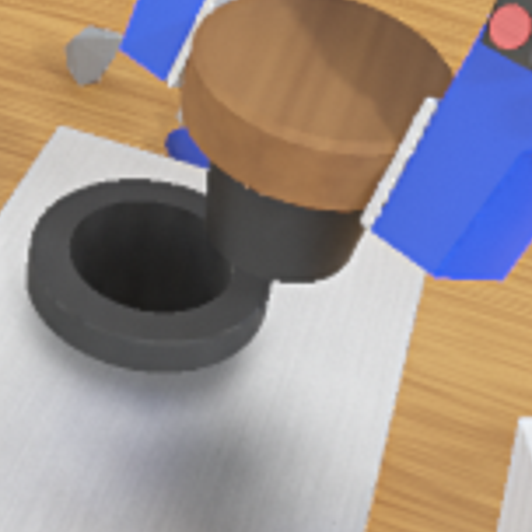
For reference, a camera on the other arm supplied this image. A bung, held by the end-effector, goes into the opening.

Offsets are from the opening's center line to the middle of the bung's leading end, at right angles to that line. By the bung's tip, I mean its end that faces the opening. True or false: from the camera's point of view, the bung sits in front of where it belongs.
True
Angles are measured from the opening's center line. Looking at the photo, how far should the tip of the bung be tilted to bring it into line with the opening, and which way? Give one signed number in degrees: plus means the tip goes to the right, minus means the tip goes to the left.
2°
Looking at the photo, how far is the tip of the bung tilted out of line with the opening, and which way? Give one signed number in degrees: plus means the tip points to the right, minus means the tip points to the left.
-2°
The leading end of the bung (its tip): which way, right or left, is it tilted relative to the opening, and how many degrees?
Left, 2°
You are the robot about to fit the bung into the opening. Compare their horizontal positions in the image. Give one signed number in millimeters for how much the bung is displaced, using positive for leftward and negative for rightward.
-16.1 mm
